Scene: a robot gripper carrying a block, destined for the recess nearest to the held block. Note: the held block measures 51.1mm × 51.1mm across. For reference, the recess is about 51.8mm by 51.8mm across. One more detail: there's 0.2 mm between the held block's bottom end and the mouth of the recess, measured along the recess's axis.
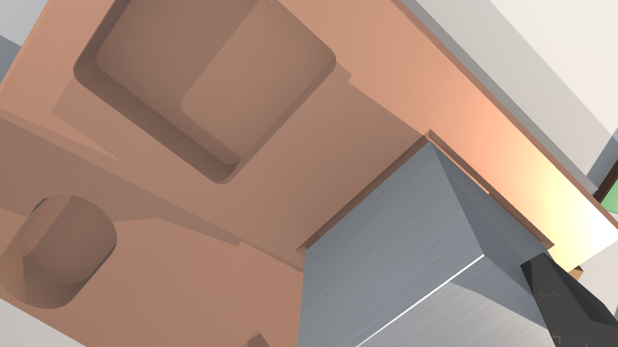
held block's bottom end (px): (422, 248)
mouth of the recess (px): (422, 247)
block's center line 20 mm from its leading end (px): (435, 293)
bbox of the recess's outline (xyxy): [303, 138, 545, 333]
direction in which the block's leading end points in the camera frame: [0.04, -0.46, 0.88]
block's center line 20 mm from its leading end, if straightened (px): (435, 293)
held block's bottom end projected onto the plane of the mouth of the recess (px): (422, 247)

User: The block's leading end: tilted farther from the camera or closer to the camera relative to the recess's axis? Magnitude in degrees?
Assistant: 0.1 degrees closer

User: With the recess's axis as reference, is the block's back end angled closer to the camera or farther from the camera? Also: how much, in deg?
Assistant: 0.1 degrees farther

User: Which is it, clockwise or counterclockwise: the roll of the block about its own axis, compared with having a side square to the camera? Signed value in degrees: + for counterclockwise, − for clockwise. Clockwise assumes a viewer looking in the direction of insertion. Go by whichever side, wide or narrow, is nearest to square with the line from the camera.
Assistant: 29.3

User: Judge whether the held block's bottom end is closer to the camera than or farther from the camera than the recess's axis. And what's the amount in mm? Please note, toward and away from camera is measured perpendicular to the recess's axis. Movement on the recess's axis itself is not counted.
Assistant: 0.0 mm
